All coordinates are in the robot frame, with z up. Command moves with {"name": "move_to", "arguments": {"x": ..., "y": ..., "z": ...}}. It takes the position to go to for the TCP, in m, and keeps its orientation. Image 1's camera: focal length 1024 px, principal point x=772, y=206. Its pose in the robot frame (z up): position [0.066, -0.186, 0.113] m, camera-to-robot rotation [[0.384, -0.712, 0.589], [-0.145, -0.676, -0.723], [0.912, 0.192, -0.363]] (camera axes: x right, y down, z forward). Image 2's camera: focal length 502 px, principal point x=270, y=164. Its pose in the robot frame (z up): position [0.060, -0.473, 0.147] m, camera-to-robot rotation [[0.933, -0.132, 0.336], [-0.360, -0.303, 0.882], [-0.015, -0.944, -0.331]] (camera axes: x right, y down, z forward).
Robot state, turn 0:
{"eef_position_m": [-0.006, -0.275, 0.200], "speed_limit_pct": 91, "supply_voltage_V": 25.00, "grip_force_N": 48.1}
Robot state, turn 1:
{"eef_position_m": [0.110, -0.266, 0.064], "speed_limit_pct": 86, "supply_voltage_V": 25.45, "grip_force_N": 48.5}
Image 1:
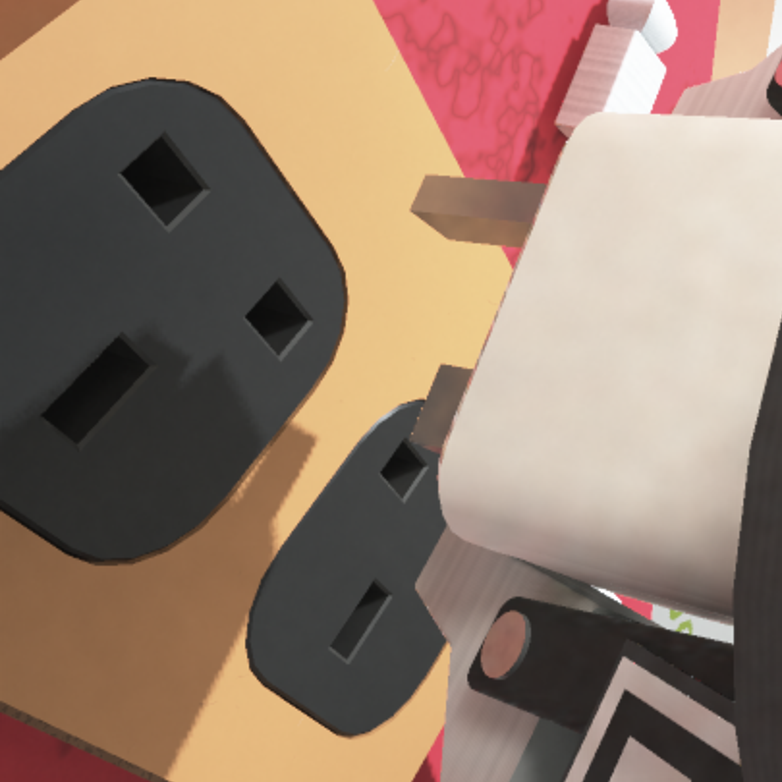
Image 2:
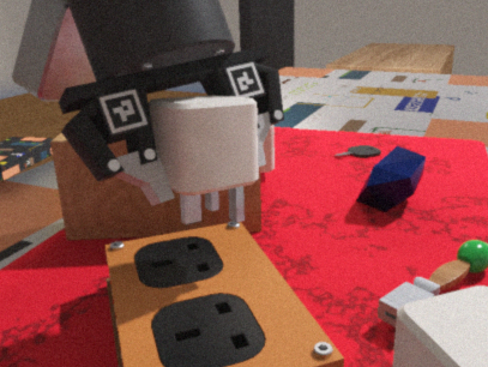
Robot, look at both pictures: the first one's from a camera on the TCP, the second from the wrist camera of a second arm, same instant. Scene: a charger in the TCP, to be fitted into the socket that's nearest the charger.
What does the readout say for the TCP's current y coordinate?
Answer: -0.266 m

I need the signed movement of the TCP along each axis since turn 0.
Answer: [0.116, 0.009, -0.136]

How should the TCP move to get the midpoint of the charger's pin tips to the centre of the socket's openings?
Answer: {"name": "move_to", "arguments": {"x": 0.097, "y": -0.256, "z": 0.041}}

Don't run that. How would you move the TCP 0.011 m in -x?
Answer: {"name": "move_to", "arguments": {"x": 0.099, "y": -0.266, "z": 0.064}}
